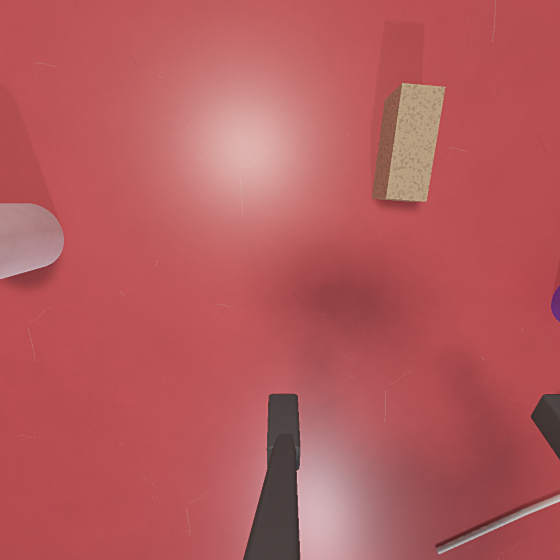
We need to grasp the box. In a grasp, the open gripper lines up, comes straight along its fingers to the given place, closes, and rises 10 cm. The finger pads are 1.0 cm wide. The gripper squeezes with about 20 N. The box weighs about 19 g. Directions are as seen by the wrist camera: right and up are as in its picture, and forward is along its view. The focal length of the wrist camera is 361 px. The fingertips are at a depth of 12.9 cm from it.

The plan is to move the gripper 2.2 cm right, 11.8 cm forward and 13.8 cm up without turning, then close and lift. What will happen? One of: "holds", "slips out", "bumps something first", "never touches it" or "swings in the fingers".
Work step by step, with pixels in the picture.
Open fingertips: [321, 143] and [445, 144]
Their height above the table: 2.5 cm
Way in: clear.
The fingers overlap it by 1.7 cm from their tips.
Width at the pads: 2.6 cm
Once gripped, the pads press on it head-on.
Weight: about 19 g
Center of mass: [404, 148]
The pads can hold that.
Answer: holds

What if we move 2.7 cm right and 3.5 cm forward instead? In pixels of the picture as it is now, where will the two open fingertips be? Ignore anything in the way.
[354, 378] and [540, 378]

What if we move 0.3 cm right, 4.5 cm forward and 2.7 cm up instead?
[298, 316] and [474, 316]

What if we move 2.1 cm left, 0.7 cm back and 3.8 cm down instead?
[234, 525] and [486, 526]

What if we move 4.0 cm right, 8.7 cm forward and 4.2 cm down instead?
[356, 424] and [499, 425]

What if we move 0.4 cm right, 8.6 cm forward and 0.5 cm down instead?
[296, 363] and [439, 364]

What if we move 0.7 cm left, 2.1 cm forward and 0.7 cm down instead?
[278, 405] and [483, 405]
